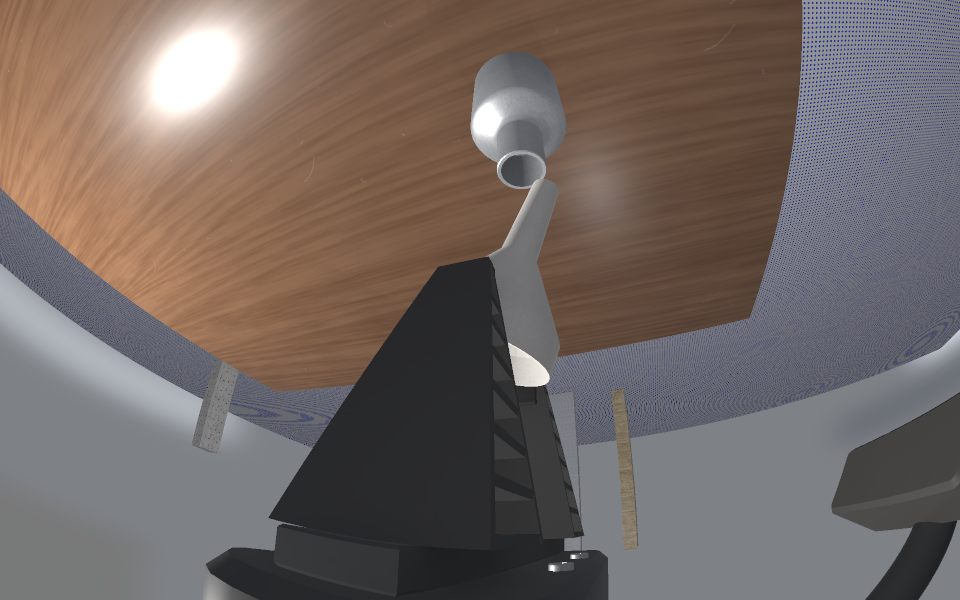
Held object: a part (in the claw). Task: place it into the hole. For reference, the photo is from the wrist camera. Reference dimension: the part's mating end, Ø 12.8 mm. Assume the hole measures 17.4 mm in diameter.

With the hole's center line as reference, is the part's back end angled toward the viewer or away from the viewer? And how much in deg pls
4.8° away

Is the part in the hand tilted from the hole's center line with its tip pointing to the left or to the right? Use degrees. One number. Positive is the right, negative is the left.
21.0

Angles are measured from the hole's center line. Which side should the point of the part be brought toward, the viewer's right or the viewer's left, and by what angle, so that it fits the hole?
The viewer's left, 21.0°

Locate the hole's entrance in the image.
(522, 170)

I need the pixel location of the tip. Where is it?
(545, 188)

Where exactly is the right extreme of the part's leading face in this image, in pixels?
(558, 190)

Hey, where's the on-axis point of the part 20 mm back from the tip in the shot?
(530, 227)

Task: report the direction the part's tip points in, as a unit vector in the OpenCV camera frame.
[0.36, -0.83, 0.42]

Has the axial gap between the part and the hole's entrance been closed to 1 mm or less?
No

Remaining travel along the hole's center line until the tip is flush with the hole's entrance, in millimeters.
14.6 mm

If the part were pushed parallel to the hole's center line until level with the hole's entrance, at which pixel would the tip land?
(542, 165)
